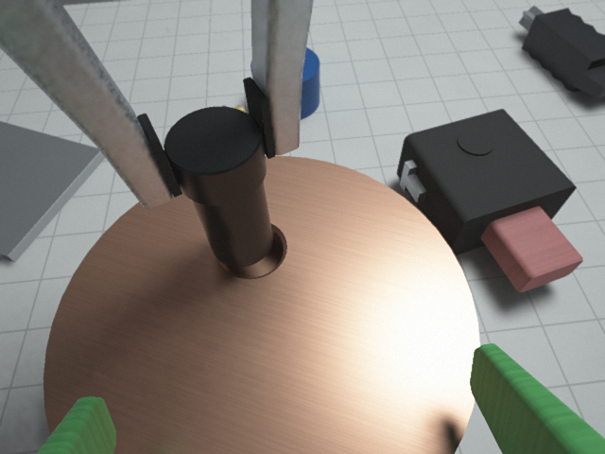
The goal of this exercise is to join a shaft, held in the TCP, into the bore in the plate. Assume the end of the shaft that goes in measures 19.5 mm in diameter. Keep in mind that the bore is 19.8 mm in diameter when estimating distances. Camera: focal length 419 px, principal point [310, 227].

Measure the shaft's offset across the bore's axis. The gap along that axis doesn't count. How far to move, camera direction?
2 mm toward the camera.
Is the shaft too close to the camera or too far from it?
Too far
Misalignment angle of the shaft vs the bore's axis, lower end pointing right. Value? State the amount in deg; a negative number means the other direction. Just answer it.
0
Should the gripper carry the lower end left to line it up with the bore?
No
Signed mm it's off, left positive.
2 mm
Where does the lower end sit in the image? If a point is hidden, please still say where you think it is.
[243, 243]
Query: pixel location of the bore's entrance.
[252, 248]
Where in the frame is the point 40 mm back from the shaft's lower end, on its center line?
[217, 155]
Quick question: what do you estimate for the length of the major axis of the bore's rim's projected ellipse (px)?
62 px
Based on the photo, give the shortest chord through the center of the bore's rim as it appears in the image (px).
51 px
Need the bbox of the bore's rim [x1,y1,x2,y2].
[221, 223, 283, 275]
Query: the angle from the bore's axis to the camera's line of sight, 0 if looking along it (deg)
33°
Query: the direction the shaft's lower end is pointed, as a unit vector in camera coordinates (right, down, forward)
[0.02, 0.56, 0.83]
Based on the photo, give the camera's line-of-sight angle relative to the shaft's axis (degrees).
34°
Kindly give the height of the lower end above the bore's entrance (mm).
2 mm
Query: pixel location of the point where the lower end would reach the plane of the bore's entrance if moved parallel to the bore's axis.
[243, 246]
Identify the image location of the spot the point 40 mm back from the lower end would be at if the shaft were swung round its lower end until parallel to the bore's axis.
[217, 155]
